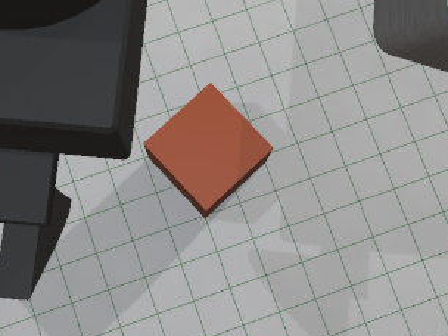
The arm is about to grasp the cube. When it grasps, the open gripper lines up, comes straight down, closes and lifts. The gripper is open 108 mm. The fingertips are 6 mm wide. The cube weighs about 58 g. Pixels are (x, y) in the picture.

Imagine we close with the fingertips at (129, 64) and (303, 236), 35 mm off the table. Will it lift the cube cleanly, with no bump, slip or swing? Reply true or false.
true
